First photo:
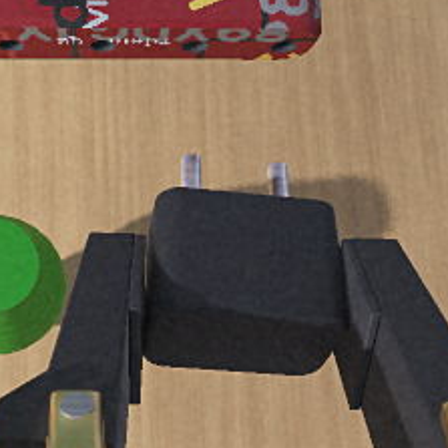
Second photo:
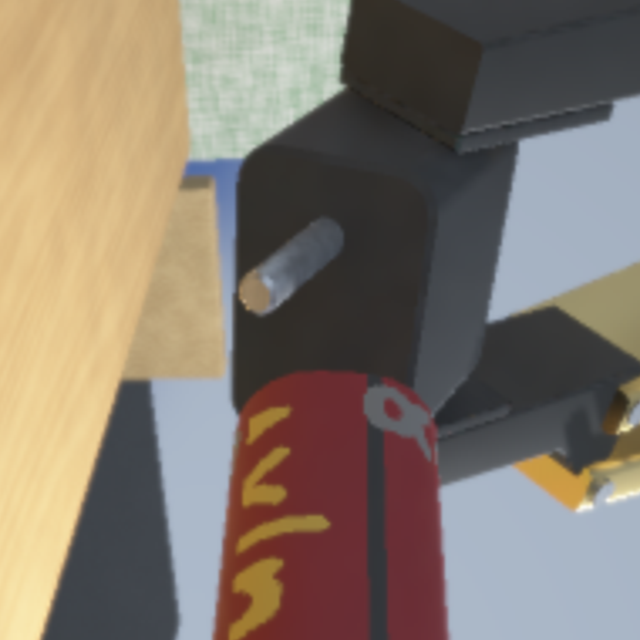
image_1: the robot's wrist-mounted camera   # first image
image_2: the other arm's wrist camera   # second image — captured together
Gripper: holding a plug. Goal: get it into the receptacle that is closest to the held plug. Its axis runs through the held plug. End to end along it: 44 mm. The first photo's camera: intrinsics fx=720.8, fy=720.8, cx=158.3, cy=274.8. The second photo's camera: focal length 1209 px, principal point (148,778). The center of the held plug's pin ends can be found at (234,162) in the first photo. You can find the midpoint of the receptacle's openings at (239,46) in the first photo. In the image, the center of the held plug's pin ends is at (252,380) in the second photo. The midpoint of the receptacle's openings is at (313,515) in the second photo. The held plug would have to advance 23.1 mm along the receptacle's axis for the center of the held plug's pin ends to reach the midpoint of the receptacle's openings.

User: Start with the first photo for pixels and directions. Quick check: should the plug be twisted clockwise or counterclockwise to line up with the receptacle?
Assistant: counterclockwise

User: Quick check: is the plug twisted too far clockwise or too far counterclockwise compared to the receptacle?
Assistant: clockwise

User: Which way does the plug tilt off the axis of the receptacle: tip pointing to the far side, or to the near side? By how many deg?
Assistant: far side, 25.7°

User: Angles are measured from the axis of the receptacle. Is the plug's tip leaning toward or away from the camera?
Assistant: It's leaning away from the camera.

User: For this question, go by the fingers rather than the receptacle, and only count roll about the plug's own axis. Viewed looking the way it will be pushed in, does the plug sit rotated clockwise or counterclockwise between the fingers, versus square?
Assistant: clockwise

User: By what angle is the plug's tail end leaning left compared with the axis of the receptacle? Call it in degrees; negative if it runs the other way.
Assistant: -0.4

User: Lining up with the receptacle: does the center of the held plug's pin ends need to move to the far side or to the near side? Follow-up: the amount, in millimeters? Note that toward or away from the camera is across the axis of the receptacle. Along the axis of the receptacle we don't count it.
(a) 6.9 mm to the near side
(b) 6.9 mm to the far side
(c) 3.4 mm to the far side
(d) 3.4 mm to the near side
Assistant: a

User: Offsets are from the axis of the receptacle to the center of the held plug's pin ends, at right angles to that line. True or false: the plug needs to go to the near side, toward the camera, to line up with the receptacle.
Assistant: True

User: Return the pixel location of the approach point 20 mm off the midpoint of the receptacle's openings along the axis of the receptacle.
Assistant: (242,139)

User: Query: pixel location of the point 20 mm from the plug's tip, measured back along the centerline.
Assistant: (237,238)

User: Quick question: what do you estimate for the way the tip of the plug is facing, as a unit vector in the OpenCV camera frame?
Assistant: [0.02, -0.85, 0.52]

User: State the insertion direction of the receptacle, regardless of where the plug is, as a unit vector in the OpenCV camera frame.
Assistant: [-0.02, -0.99, 0.10]

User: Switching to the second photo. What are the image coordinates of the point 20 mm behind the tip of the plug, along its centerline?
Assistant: (331,308)

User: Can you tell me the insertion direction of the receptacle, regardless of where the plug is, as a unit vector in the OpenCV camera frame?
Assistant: [-0.11, 0.78, -0.62]

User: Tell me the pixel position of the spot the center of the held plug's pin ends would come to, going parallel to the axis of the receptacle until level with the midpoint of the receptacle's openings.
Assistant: (239,515)

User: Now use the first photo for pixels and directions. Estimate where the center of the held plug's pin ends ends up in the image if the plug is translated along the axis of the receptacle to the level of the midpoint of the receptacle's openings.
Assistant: (230,60)
